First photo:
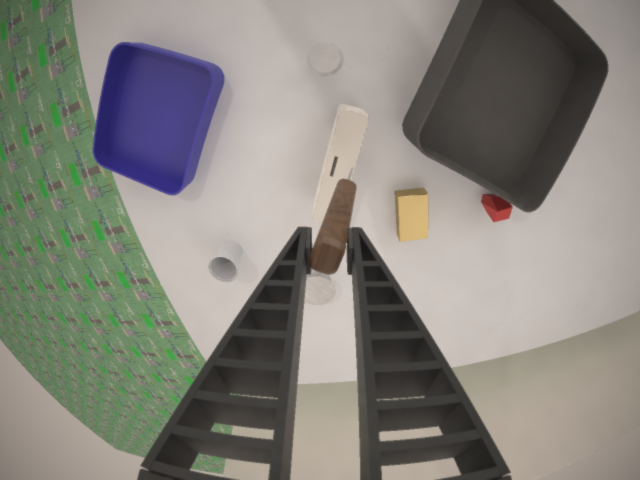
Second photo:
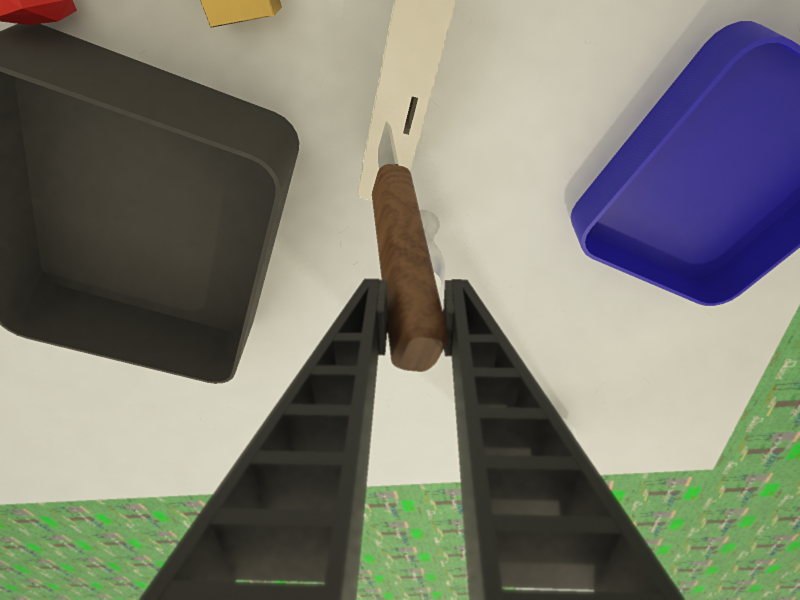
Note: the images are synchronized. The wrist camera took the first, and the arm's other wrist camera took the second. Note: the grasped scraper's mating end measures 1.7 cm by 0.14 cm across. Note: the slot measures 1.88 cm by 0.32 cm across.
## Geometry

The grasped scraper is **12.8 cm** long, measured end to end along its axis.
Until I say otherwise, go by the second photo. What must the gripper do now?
Swing the grasped scraper's rear end 8° left and 2° to the near side, pivoting on its tip. Roll it 3° counterclockwise, as seen from its rear end. Shift the grasped scraper 12.2 mm right and 1.1 mm to the near side. Then push it straight in.
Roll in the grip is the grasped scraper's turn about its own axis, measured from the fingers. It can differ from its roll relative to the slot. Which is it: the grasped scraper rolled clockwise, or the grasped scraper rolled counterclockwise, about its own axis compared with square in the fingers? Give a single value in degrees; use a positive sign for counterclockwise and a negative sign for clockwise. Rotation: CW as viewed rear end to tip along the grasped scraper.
-17
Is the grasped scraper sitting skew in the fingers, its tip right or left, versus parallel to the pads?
left
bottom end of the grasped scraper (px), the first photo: (349, 175)
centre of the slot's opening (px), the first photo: (333, 166)
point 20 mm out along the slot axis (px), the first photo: (334, 173)
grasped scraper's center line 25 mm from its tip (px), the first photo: (346, 184)
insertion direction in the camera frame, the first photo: [0.03, -0.52, 0.86]
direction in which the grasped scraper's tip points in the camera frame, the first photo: [0.17, -0.47, 0.87]
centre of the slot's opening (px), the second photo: (410, 116)
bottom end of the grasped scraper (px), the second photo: (382, 135)
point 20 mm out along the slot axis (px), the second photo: (409, 133)
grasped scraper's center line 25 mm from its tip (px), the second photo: (387, 163)
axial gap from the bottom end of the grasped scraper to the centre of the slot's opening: 22.0 mm
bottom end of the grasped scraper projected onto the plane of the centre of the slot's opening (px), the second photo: (385, 115)
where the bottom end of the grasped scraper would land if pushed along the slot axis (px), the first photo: (348, 166)
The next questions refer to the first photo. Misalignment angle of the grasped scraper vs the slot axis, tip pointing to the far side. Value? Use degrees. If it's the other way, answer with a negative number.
4
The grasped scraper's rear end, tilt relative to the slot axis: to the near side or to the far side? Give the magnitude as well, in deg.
4° to the near side
